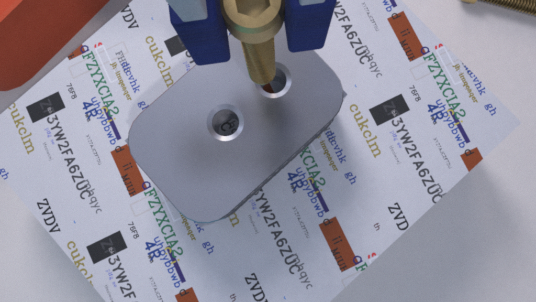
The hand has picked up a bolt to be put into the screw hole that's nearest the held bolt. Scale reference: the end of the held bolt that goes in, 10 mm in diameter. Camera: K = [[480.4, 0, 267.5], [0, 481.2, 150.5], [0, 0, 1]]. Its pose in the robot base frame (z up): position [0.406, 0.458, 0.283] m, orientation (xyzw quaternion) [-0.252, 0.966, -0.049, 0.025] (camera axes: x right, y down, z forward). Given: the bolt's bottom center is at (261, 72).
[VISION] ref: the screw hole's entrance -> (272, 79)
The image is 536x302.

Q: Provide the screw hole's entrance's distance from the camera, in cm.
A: 18.6 cm

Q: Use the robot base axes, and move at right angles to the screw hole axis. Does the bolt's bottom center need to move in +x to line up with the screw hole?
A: no

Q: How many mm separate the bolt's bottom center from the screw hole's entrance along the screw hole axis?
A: Can't tell exactly from nearly end-on: about 5 to 25 mm. A side view would help.

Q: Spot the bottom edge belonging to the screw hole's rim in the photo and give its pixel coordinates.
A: (272, 93)

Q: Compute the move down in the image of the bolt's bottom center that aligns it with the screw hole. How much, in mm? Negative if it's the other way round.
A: 0.1

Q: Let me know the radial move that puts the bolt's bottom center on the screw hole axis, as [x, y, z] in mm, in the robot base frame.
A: [-3.4, -1.8, 0.0]

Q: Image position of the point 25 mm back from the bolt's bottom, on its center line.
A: (259, 50)

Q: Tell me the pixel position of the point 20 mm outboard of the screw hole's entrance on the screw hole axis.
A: (272, 64)

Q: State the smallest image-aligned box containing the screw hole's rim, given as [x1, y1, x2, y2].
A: [259, 66, 286, 93]

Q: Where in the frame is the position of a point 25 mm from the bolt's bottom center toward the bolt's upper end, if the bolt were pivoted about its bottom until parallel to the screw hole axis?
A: (259, 50)

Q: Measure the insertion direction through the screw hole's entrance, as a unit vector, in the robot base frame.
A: [0.00, 0.00, -1.00]

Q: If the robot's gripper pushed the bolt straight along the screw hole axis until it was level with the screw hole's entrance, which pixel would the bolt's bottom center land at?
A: (263, 79)

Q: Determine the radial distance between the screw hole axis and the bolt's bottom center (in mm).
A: 3.8
